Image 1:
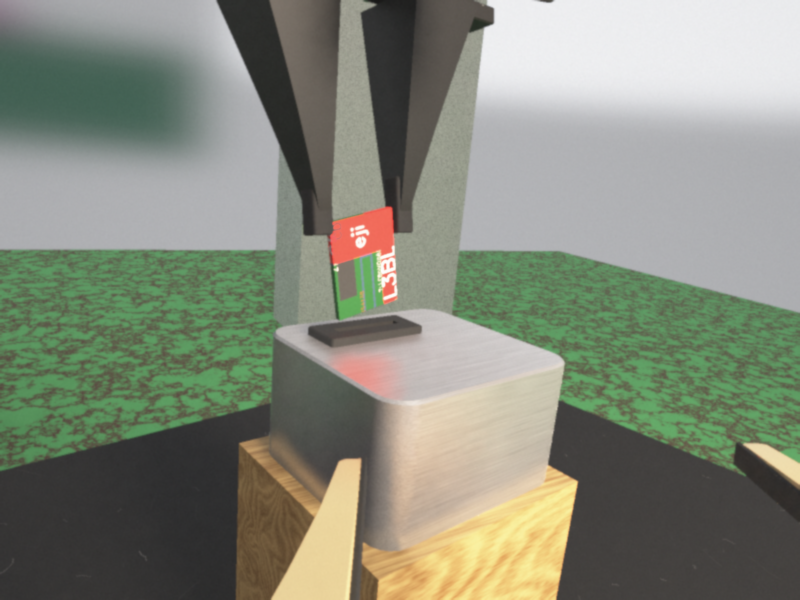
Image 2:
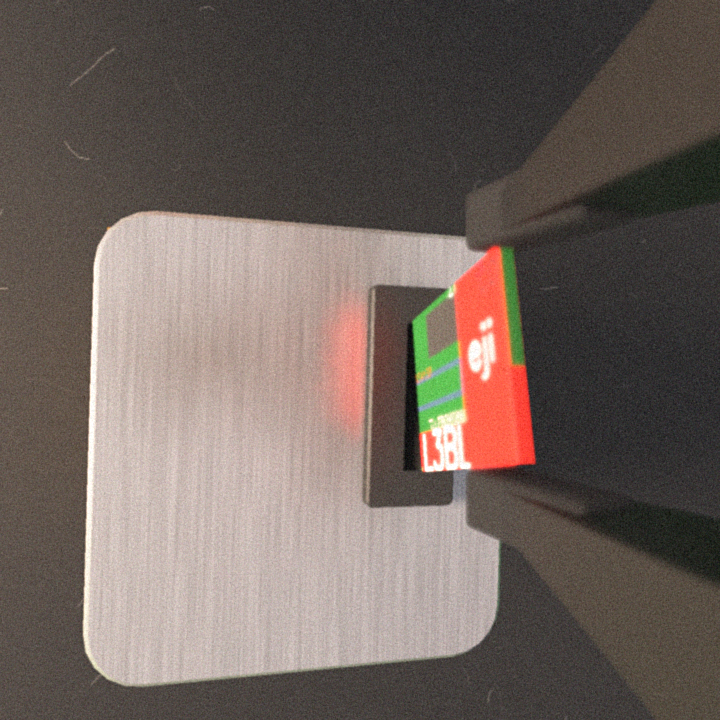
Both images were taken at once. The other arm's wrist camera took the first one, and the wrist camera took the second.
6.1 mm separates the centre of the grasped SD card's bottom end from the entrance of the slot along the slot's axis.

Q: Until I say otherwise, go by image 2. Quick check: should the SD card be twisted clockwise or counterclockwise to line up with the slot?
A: clockwise

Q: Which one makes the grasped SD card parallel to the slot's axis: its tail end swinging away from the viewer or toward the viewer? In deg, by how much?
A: 4° away

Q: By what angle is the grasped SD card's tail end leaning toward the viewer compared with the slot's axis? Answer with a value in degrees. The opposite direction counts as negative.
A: 4

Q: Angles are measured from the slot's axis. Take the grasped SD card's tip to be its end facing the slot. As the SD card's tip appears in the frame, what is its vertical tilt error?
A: Tip tilted down

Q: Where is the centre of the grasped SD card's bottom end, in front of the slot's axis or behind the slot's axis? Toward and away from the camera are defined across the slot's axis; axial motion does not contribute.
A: in front
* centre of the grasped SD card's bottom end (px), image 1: (367, 309)
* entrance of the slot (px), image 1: (367, 325)
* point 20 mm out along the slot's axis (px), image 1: (371, 267)
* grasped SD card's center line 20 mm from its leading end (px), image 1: (362, 251)
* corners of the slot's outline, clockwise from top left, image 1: (333, 328), (393, 320), (398, 322), (338, 331)
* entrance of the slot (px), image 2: (414, 396)
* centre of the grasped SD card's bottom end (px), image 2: (423, 394)
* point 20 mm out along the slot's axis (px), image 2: (461, 406)
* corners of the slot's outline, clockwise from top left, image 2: (407, 322), (424, 323), (420, 470), (403, 470)
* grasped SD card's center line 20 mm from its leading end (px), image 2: (472, 371)
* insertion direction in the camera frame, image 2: [-0.24, 0.00, 0.97]
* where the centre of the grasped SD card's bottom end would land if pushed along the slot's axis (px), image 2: (411, 392)
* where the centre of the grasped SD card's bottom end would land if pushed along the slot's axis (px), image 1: (366, 326)
